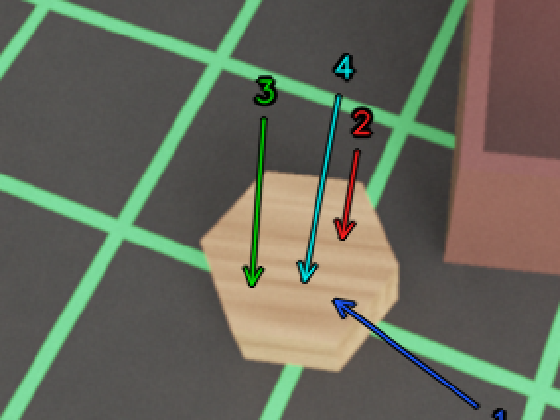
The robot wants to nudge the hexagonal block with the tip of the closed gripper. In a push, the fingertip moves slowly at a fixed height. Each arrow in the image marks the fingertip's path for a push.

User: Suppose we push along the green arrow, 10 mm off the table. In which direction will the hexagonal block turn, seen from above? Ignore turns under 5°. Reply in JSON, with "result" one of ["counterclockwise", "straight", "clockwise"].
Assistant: {"result": "counterclockwise"}
